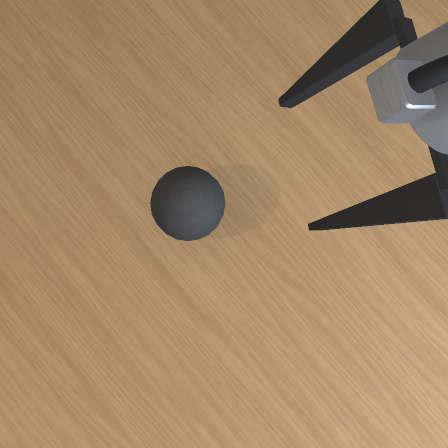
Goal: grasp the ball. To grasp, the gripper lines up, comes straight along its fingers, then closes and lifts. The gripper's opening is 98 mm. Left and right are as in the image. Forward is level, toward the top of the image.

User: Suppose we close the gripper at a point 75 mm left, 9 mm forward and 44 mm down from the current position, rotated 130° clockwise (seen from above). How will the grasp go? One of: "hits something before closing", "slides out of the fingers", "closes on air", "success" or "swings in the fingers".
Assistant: slides out of the fingers
